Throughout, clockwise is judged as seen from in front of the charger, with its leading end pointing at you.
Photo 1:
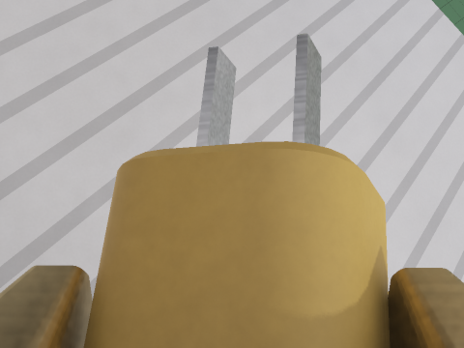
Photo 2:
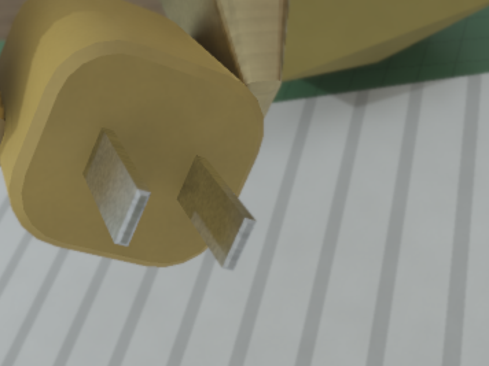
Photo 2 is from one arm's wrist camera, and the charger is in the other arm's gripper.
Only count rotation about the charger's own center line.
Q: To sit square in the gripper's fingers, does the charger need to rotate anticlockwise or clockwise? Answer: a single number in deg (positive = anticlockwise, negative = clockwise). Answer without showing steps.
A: 23
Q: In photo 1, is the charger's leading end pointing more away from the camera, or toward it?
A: Away
